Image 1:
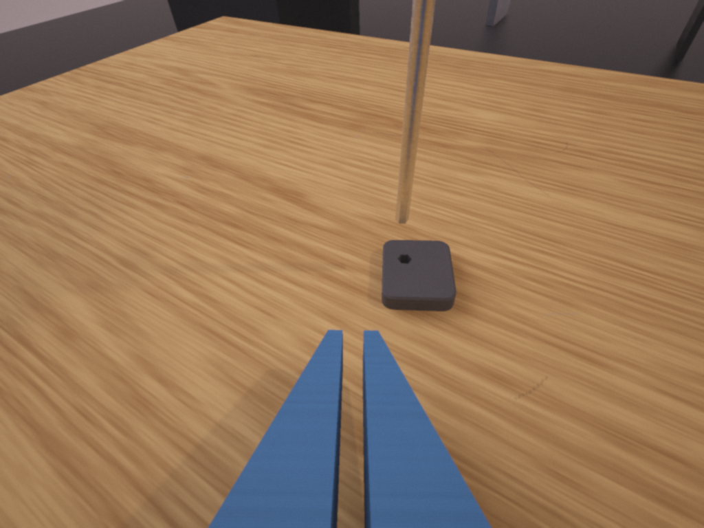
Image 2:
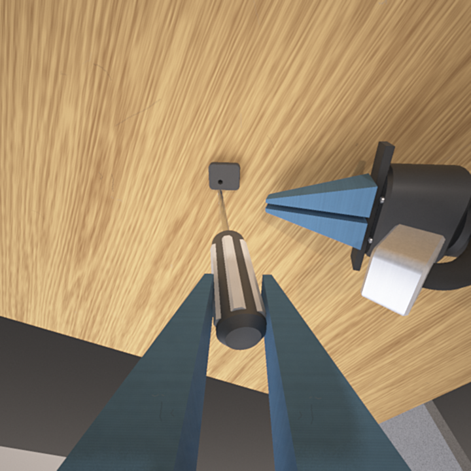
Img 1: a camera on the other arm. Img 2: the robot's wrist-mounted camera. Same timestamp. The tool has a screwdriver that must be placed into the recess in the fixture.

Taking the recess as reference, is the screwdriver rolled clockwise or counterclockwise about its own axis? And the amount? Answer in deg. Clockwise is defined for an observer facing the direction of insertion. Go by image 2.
Unclear from this view: somewhere between 5 deg clockwise and 23 deg counterclockwise. A closer look or another angle would help.
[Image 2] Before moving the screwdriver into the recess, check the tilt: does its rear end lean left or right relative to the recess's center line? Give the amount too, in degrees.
Right, 7 deg
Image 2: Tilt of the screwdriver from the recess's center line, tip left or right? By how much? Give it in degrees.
Left, 7 deg
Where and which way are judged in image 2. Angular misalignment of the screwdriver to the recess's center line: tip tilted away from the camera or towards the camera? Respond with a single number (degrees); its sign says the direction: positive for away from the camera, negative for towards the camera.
3
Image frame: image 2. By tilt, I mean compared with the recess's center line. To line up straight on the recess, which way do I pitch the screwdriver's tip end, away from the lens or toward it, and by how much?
Toward the lens, 3°
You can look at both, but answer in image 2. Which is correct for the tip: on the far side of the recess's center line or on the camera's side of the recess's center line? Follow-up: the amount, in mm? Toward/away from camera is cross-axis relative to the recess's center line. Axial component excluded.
Far side, 1.8 mm
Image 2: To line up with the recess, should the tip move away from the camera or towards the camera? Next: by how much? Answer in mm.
Towards, 1.8 mm
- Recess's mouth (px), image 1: (404, 258)
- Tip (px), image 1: (401, 219)
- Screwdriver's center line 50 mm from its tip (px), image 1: (417, 62)
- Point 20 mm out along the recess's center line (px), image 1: (408, 215)
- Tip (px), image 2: (219, 191)
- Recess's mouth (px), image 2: (220, 182)
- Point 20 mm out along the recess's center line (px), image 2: (218, 190)
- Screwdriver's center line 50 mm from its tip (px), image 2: (224, 218)
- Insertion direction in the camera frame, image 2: [0.01, -0.53, 0.85]
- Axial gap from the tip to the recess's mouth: 18.8 mm
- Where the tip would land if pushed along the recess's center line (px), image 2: (221, 184)
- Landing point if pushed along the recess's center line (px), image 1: (399, 260)
